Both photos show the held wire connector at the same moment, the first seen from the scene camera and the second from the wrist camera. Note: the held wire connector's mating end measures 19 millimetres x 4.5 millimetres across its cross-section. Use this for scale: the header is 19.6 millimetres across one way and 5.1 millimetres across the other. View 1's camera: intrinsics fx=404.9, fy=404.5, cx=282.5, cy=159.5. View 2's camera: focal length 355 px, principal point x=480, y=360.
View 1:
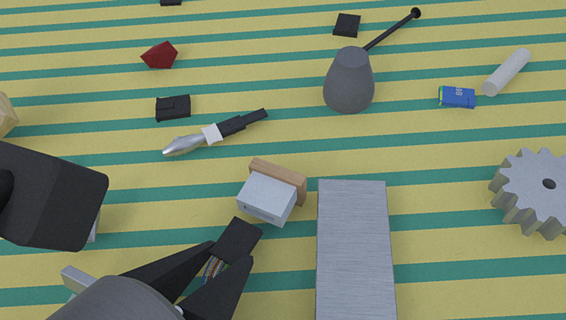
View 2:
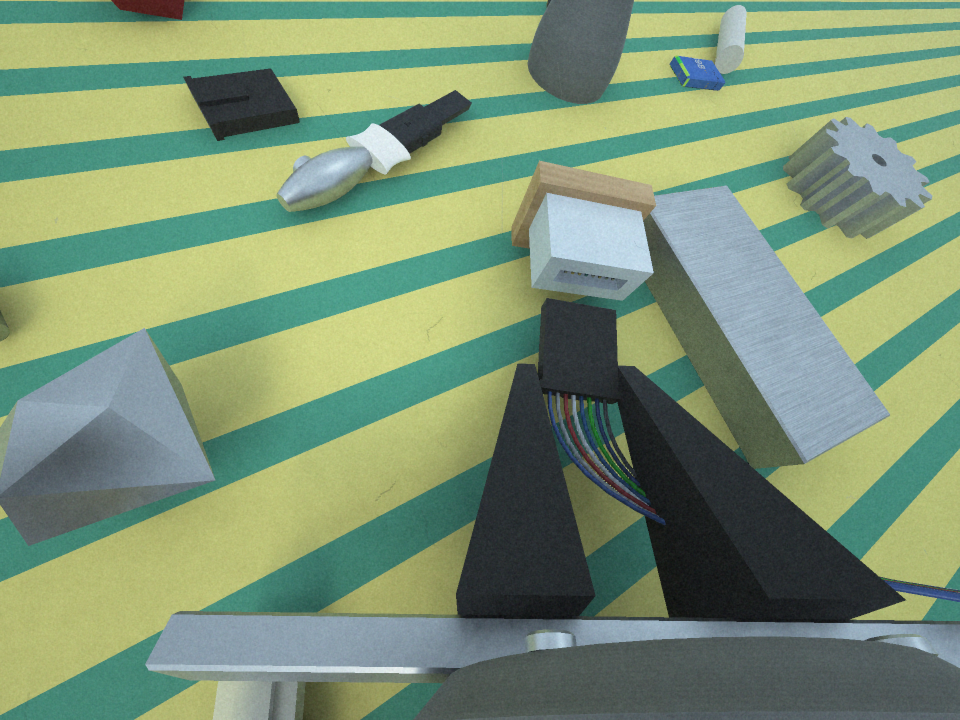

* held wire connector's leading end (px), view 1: x=249, y=224
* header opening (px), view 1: x=258, y=213
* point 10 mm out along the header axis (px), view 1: x=250, y=228
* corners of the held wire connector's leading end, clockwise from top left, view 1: x=234, y=215, x=262, y=229, x=263, y=233, x=236, y=219
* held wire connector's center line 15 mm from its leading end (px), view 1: x=234, y=246
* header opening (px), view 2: x=590, y=280
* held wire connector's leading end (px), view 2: x=578, y=307
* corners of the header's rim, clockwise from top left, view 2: x=560, y=269, x=628, y=280, x=617, y=290, x=552, y=281
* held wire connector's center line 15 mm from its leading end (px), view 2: x=577, y=359
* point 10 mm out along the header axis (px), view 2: x=594, y=313
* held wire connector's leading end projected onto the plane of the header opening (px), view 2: x=575, y=284
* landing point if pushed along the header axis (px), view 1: x=255, y=213
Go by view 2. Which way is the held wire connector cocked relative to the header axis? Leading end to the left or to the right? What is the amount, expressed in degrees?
right, 5°
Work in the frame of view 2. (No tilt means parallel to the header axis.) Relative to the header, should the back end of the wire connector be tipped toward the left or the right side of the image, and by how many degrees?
Toward the right side, 5 degrees
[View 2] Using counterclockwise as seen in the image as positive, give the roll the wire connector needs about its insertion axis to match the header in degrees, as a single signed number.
-4
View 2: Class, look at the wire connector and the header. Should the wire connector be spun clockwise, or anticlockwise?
clockwise
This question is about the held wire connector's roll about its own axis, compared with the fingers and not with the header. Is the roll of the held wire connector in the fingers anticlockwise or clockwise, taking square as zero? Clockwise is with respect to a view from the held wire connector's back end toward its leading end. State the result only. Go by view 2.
clockwise
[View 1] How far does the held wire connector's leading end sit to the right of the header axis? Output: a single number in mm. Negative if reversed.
-2
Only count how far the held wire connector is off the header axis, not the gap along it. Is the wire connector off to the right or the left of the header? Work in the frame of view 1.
It's off to the left.
